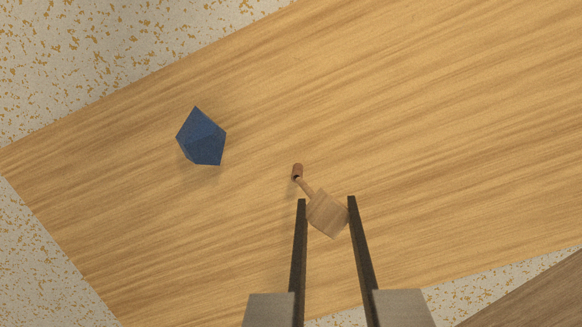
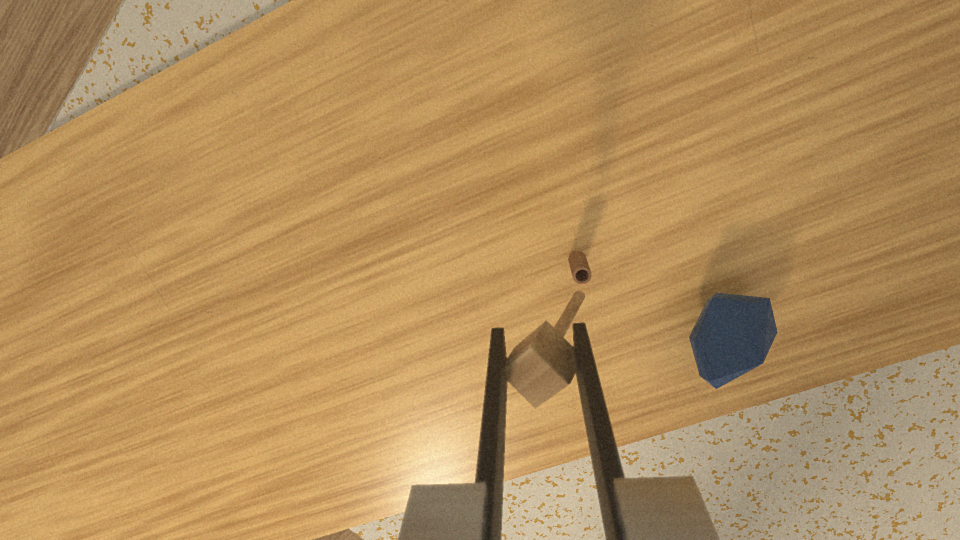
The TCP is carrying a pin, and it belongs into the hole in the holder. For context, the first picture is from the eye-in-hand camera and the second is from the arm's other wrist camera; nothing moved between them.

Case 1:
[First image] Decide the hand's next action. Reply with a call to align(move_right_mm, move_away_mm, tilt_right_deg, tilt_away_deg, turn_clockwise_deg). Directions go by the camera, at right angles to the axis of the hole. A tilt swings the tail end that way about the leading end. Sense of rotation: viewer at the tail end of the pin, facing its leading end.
align(-1.6, 4.1, -19, 6, 0)
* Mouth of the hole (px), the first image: [296, 178]
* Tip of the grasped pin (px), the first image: [298, 179]
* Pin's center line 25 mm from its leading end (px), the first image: [311, 194]
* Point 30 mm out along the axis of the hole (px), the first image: [294, 198]
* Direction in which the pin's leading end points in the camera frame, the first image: [-0.27, -0.28, 0.92]
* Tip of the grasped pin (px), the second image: [579, 295]
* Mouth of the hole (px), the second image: [582, 275]
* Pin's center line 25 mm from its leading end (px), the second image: [562, 325]
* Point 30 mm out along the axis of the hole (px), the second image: [591, 306]
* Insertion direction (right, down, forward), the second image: [0.06, -0.35, 0.93]
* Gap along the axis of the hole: 11.5 mm
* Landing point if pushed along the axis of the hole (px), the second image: [576, 284]
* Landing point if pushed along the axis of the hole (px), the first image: [299, 173]
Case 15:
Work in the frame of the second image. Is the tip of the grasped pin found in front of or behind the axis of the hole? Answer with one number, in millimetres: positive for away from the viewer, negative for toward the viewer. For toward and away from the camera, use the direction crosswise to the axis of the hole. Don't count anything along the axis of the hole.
3.1
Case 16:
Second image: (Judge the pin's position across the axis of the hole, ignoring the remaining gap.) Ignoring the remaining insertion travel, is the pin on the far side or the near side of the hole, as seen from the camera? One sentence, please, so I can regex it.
It is on the far side.
